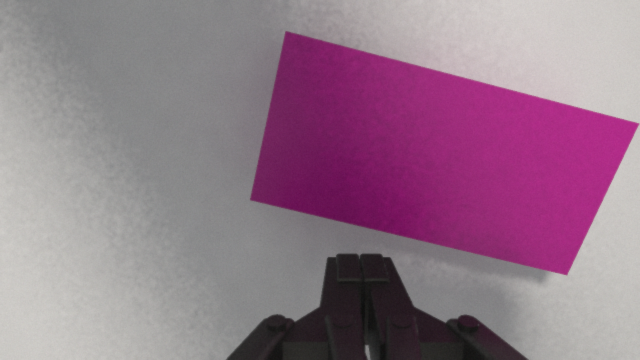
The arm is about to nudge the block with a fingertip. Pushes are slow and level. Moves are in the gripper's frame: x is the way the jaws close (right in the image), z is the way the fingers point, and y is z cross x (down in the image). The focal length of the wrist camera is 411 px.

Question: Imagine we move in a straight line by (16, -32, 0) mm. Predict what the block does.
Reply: It slides along with almost no turn.
